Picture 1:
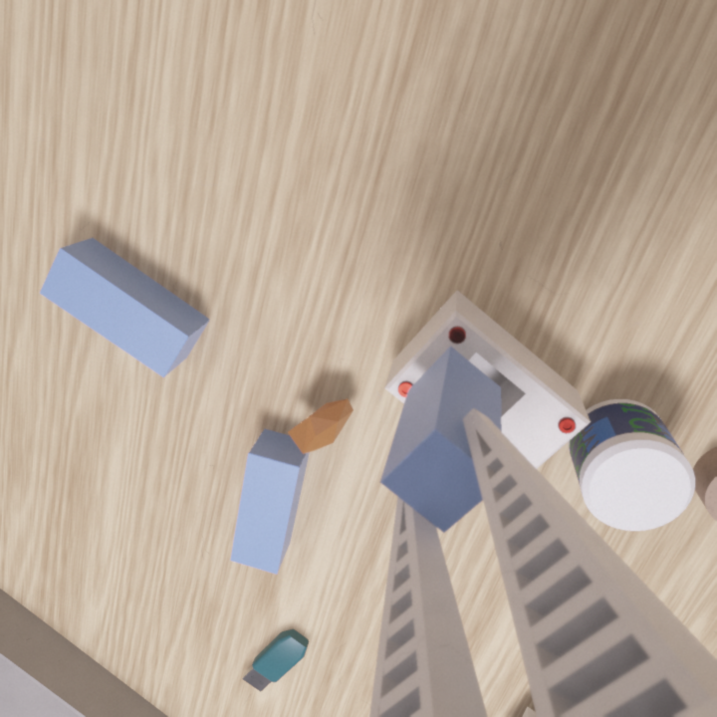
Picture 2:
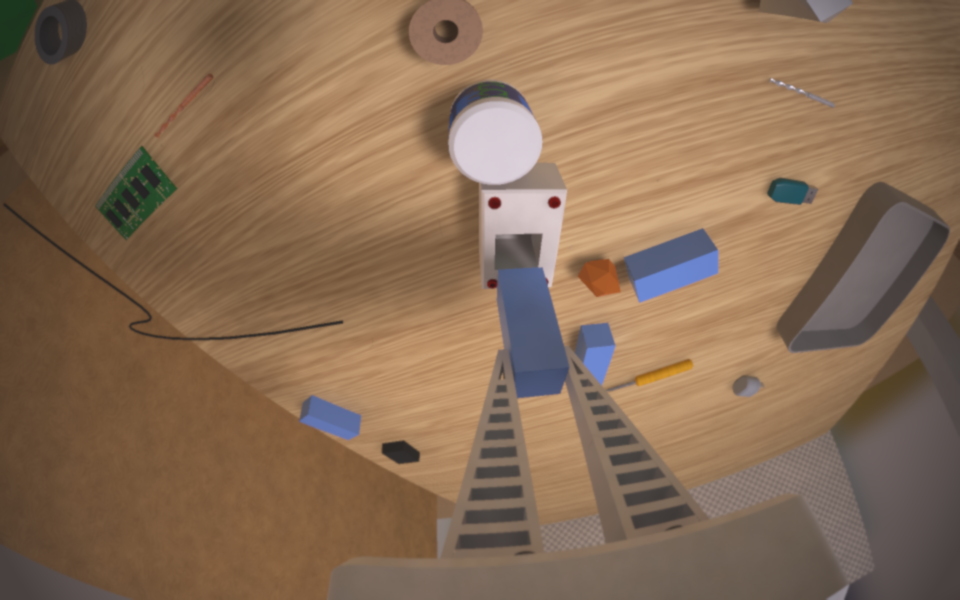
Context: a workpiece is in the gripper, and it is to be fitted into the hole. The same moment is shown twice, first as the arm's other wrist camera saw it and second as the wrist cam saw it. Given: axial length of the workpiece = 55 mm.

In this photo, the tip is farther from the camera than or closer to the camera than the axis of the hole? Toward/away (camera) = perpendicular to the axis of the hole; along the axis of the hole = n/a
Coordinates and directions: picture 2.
farther
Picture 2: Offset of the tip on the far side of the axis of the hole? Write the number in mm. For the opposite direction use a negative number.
10.6
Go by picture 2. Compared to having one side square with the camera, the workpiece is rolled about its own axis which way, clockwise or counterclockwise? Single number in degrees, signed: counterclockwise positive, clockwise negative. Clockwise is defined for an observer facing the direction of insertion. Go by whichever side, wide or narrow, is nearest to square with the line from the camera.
-12
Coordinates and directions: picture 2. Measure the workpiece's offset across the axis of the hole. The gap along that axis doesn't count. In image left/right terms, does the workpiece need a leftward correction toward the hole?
No
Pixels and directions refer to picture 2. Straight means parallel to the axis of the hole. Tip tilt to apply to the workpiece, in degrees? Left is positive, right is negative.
-2°
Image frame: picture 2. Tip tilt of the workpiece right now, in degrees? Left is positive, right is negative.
+2°
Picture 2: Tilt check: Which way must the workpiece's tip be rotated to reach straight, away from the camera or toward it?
The tip must be rotated 2° away from the camera.
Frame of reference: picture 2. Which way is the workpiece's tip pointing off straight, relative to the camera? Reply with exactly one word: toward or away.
toward
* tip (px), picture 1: [453, 388]
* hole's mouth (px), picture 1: [478, 395]
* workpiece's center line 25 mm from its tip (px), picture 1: [448, 424]
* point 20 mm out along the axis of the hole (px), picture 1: [479, 422]
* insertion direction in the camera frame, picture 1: [0.16, -0.37, 0.91]
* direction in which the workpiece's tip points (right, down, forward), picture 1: [0.20, -0.38, 0.90]
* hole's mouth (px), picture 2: [517, 252]
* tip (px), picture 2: [518, 283]
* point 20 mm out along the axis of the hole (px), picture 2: [523, 281]
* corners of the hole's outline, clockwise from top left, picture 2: [495, 234], [542, 233], [538, 268], [494, 270]
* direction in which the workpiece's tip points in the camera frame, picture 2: [-0.09, -0.74, 0.67]
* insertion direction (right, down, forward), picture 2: [-0.05, -0.73, 0.68]
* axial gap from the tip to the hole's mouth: 10.5 mm
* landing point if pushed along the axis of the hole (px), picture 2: [516, 269]
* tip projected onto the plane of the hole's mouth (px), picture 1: [454, 375]
